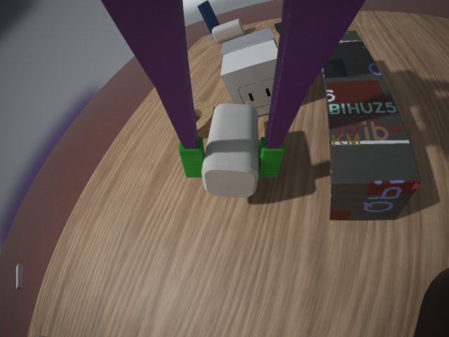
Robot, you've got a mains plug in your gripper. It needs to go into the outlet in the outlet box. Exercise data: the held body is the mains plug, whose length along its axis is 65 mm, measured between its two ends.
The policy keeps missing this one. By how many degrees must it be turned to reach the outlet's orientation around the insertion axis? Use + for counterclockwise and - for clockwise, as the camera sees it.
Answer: 22°
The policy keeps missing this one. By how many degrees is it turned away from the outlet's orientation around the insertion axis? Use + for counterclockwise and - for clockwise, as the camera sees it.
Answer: -22°
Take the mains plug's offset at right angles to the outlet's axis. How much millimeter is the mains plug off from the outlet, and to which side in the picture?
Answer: 15.8 mm to the left
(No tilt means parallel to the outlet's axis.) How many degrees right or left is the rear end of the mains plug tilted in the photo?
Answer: 3° left.
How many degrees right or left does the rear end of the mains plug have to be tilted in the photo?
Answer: 3° right.
